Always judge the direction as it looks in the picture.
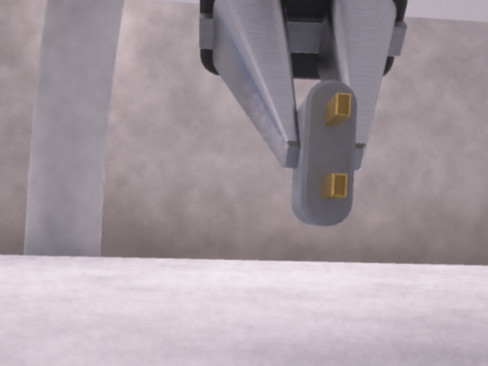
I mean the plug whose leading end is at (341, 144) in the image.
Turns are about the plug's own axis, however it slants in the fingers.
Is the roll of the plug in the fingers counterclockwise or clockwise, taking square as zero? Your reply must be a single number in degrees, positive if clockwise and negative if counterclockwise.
1.6
